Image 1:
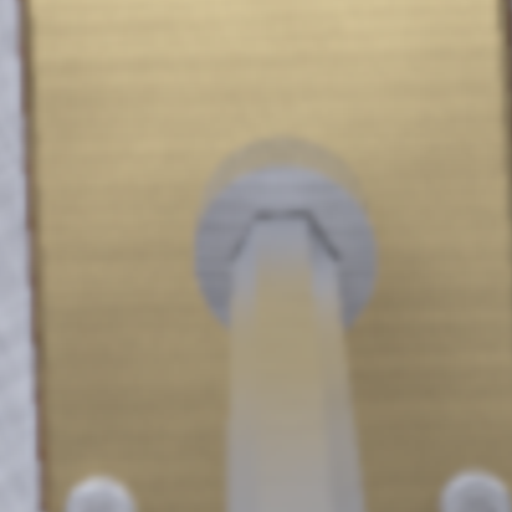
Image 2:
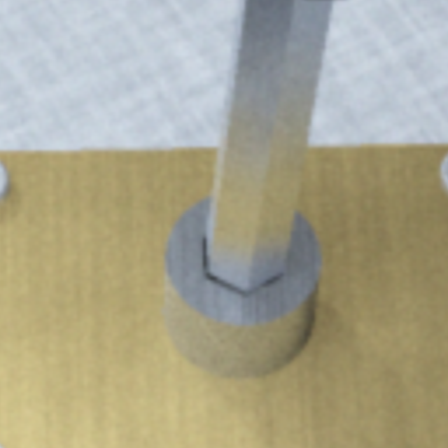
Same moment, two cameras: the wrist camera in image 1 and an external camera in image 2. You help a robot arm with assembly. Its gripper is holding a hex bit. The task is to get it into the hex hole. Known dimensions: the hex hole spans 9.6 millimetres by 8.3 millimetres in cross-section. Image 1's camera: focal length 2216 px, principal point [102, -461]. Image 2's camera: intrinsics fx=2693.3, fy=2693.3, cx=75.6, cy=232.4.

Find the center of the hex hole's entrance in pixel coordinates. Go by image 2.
[243, 256]
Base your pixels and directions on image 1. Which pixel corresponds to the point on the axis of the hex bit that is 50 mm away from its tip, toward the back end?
[295, 503]
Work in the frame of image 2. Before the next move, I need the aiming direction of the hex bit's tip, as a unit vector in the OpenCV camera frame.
[-0.03, 0.52, 0.85]
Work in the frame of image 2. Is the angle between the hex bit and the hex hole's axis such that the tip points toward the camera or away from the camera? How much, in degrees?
toward, 1°
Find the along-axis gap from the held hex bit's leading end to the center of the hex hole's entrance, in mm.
0.3 mm
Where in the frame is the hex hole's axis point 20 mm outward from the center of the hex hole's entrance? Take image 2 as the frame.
[251, 153]
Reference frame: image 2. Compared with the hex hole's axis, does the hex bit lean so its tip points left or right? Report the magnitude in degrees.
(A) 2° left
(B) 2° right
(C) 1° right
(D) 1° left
A
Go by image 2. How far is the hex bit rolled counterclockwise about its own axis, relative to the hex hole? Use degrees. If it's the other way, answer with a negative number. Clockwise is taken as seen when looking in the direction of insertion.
0
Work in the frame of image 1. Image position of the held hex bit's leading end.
[283, 260]
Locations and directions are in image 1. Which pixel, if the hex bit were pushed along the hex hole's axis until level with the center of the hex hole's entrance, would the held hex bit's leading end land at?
[283, 259]
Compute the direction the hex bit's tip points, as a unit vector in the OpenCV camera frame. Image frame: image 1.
[0.07, 0.00, 1.00]
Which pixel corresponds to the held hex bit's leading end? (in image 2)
[244, 256]
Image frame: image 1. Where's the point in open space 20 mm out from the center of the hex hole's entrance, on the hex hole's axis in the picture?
[287, 328]
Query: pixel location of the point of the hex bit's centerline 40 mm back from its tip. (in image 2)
[279, 33]
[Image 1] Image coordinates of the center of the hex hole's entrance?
[285, 258]
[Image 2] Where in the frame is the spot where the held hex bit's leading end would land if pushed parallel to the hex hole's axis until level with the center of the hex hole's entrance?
[244, 258]
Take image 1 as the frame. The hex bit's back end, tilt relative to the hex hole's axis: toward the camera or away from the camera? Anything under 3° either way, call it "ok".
ok
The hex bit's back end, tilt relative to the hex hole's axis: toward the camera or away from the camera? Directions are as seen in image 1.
away
